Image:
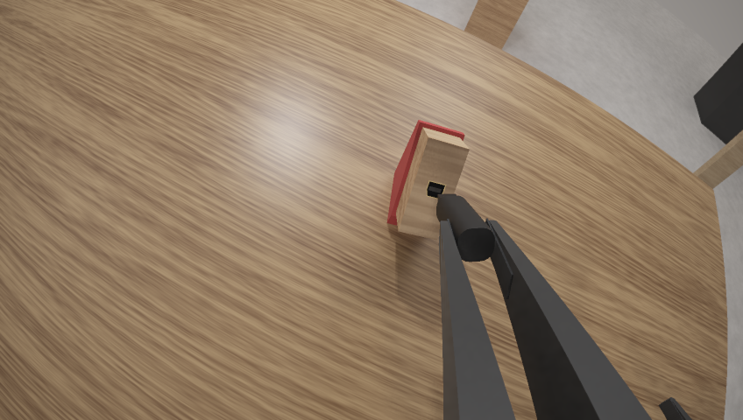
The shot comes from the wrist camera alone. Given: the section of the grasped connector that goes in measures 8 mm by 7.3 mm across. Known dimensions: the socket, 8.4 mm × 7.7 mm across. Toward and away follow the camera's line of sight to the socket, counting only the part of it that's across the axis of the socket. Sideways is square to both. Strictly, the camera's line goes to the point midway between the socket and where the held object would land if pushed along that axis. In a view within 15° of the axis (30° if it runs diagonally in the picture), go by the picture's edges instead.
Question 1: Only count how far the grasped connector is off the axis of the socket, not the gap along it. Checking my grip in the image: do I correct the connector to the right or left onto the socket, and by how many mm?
Left, 2.8 mm

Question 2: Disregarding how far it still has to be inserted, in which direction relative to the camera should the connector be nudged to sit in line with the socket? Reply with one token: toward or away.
away

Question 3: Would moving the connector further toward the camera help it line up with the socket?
No

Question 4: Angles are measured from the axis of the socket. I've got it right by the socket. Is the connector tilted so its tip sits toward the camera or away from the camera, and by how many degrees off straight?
Tip away from the camera, 6°

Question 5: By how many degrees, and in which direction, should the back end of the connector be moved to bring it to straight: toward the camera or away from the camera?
6°, away from the camera

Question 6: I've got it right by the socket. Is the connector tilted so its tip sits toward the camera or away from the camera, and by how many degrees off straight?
Tip away from the camera, 6°

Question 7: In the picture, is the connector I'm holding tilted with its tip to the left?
Yes

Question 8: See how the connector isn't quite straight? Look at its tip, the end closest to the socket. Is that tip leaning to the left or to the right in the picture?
Left

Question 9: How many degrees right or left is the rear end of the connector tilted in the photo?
4° right.

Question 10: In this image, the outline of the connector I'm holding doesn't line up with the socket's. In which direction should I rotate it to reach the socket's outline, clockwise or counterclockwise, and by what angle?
Clockwise, 16°.

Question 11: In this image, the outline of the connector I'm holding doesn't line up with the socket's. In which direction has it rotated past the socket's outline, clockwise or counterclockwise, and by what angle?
Counterclockwise, 16°.
